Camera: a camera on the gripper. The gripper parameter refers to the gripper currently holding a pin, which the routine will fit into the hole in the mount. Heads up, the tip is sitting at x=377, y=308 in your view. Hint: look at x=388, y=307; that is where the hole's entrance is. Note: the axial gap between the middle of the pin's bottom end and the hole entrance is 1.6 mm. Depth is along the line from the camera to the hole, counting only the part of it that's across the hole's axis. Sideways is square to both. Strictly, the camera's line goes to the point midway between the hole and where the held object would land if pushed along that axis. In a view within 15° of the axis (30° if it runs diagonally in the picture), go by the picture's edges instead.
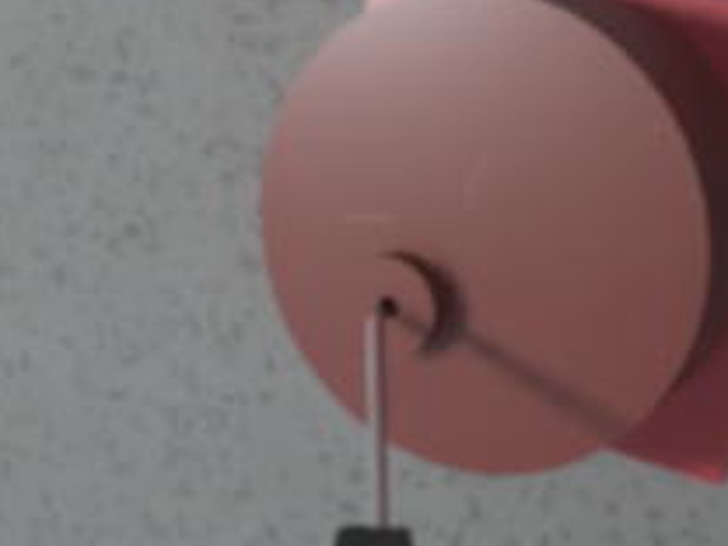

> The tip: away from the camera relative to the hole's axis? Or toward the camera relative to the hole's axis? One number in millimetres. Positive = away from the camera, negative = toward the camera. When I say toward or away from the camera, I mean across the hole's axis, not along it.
0.7
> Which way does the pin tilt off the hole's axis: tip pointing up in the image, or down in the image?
Up
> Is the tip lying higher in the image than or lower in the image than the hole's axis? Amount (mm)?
Higher, 0.5 mm
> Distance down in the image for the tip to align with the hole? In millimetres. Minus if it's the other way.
0.5
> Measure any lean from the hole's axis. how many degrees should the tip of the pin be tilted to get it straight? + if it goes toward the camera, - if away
+18.7°
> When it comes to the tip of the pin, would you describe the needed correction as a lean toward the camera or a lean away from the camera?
Toward
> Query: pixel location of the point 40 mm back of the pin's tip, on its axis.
x=378, y=488
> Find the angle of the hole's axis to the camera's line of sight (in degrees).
32.9°
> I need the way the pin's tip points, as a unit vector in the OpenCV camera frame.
[0.00, -0.45, 0.89]
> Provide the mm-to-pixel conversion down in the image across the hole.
7.0
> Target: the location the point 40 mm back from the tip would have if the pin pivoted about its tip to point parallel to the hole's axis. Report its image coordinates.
x=209, y=384
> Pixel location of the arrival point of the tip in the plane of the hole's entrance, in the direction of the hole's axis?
x=383, y=306
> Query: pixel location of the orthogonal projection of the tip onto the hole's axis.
x=382, y=310
